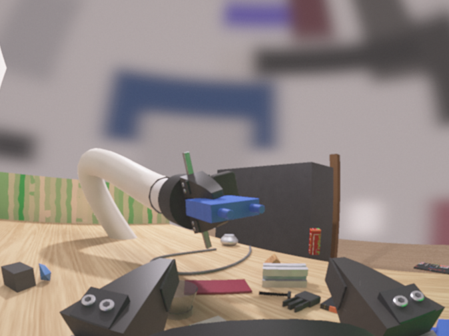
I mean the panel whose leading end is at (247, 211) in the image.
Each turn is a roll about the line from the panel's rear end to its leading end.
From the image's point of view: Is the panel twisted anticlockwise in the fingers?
No

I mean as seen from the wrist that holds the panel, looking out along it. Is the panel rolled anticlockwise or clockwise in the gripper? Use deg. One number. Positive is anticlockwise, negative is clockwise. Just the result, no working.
12
